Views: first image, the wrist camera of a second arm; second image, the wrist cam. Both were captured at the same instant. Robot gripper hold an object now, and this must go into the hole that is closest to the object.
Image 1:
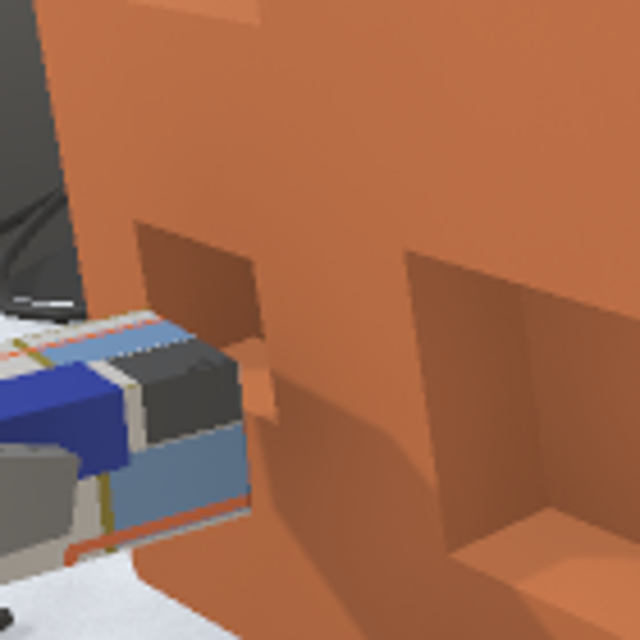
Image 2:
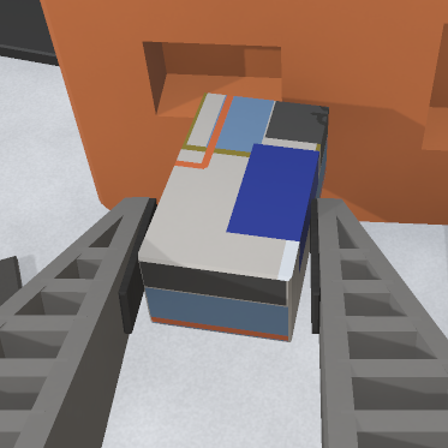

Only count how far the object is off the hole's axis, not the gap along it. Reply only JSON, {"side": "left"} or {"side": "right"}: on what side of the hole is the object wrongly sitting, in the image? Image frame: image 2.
{"side": "right"}
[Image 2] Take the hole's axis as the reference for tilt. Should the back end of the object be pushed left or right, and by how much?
Right, 7.1°
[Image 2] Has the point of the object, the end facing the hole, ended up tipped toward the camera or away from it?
Away from it
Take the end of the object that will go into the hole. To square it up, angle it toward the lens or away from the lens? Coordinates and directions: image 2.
Toward the lens
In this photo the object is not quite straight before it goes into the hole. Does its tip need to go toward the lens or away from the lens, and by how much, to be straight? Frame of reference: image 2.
Toward the lens, 3.0°
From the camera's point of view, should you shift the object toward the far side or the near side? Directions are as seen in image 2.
The near side
